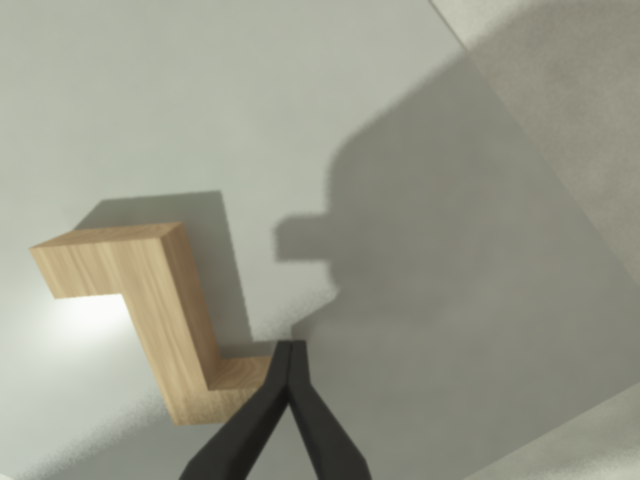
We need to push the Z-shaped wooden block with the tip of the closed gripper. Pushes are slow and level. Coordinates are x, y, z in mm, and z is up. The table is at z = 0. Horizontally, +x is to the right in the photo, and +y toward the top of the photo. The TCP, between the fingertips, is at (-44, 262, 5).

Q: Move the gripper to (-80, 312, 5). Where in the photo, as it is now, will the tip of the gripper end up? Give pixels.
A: (163, 223)

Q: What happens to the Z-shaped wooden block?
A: It slides, and turns counterclockwise by about 10° (seen from above).
